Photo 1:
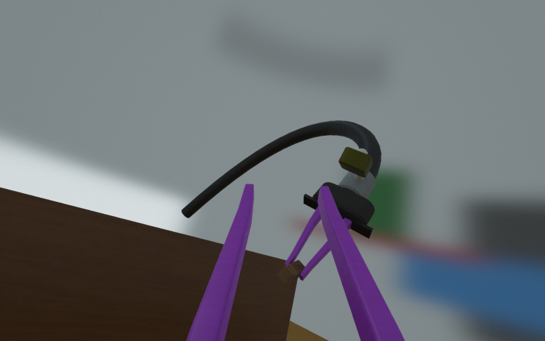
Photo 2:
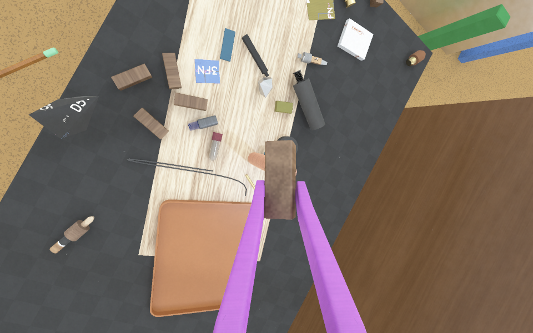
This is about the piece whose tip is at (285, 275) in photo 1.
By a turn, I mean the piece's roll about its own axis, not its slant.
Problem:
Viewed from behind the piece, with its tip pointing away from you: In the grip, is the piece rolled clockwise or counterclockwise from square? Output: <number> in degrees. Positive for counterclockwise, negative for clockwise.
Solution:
15.3
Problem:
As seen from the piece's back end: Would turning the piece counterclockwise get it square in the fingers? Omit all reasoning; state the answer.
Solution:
no
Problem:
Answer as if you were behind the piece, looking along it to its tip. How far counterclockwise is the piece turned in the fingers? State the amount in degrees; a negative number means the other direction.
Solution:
15.3
